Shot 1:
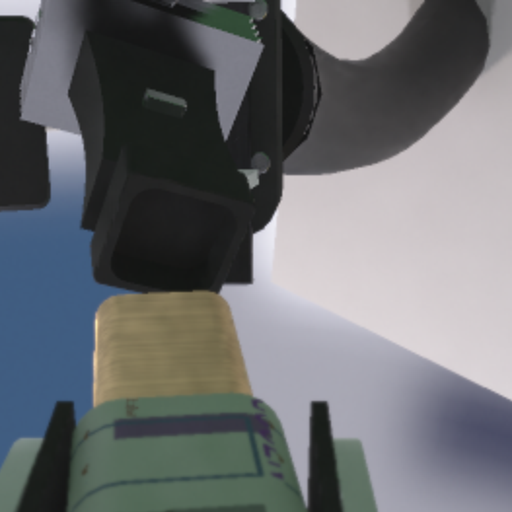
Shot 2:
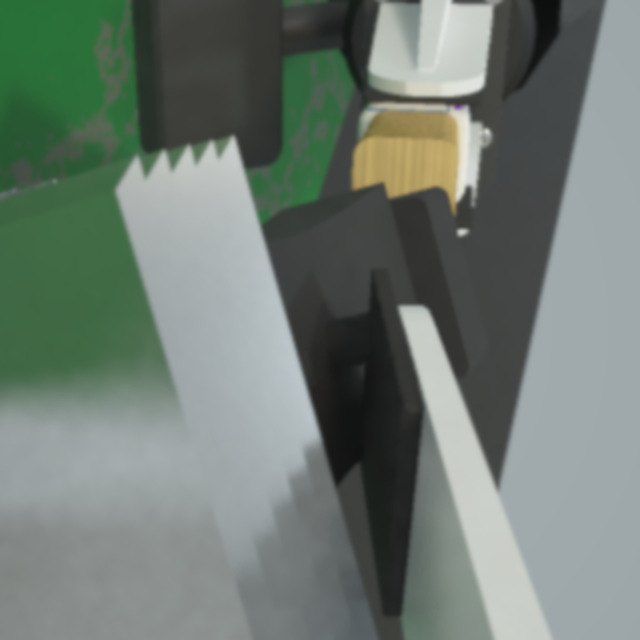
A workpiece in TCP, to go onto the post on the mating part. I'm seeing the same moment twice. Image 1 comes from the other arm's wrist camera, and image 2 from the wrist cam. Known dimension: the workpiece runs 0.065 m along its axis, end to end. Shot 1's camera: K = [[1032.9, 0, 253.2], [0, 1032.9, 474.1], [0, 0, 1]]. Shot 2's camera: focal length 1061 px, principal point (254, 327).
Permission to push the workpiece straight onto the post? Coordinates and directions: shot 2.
No. Swing the workpiece's rear end 15.7° to the right and 3.2° toward the bottom of the picture, pivoting on its leading end. Twist it 19.7° clockwise, as seen from its rear end. Shift the workpiece 3.0 mm toward the top of the picture. Then push it straight on.
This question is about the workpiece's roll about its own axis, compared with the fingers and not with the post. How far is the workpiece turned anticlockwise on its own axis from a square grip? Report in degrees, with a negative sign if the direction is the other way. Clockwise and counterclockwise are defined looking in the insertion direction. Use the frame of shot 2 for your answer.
18.4
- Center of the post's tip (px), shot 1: (165, 355)
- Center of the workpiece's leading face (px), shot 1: (173, 244)
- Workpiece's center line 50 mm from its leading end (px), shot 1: (142, 87)
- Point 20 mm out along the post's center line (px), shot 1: (159, 293)
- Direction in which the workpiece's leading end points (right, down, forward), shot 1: [0.17, 0.72, -0.67]
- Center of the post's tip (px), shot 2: (404, 190)
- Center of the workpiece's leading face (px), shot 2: (387, 287)
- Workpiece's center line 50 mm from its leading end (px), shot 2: (166, 431)
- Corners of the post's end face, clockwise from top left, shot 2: (354, 136), (460, 140), (452, 242), (350, 237)
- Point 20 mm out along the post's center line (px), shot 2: (396, 221)
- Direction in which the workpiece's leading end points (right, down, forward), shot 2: [0.44, -0.25, 0.86]
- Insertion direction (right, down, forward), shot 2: [0.18, -0.33, 0.93]
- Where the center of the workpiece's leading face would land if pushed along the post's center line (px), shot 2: (403, 209)
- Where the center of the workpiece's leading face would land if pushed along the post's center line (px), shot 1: (191, 355)
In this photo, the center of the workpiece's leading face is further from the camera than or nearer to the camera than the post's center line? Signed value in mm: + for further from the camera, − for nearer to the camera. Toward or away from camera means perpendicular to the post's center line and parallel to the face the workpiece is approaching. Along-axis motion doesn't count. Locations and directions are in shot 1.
0.4
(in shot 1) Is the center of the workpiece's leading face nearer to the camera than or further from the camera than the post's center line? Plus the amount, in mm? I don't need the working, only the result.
Further, 0.4 mm
